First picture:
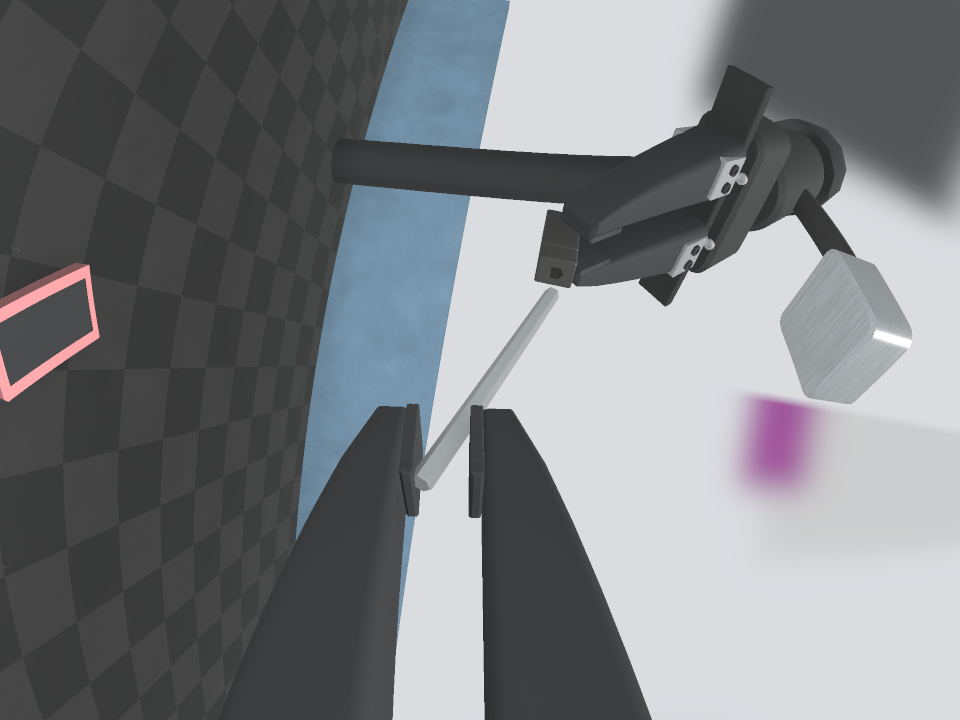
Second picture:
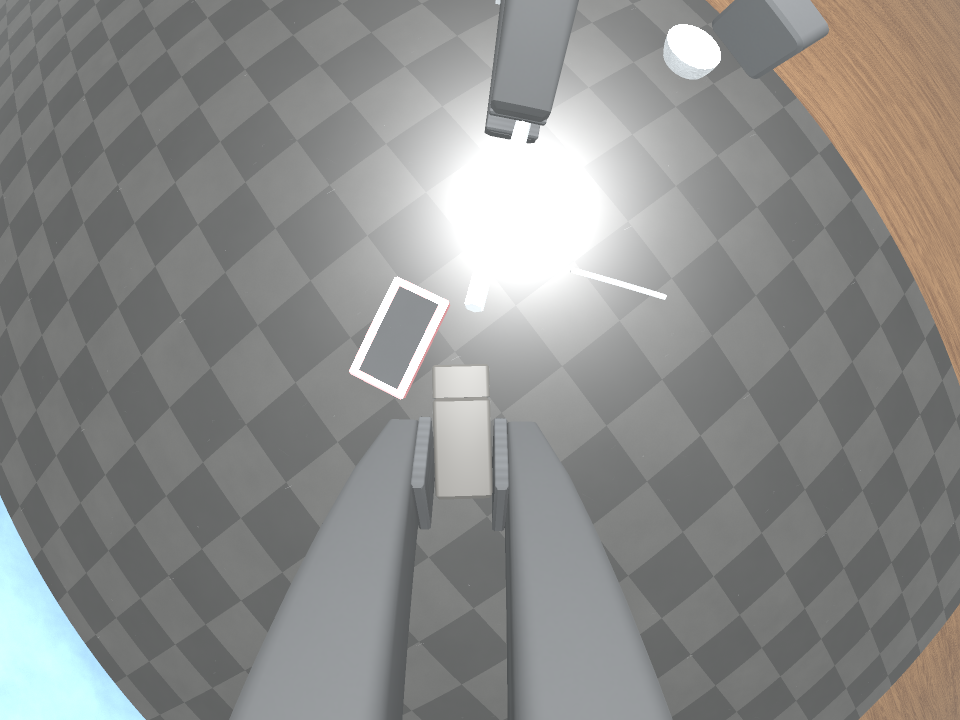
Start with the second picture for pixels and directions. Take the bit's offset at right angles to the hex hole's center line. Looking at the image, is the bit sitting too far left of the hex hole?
No
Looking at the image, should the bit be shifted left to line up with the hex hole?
Yes
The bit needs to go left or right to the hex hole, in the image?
Left
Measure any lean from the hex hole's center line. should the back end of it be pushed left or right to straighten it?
left
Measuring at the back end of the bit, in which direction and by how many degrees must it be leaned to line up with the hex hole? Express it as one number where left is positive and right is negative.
+14.8°
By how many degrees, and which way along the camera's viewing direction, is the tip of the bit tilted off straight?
14.8° toward the camera
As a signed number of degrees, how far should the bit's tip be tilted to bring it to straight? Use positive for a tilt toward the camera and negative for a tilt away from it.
-14.8°
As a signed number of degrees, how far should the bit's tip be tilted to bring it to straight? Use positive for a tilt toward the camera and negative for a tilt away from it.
-14.8°
